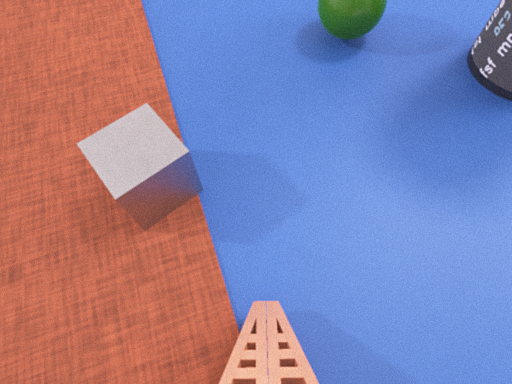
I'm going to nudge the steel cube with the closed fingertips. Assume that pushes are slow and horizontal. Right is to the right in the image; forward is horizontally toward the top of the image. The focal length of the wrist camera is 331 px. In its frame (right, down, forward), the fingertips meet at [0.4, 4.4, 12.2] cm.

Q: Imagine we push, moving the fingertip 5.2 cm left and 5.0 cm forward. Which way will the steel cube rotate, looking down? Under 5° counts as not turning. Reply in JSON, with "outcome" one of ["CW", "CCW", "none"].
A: {"outcome": "CW"}

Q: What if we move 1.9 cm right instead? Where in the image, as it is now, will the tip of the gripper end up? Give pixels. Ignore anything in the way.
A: [317, 311]
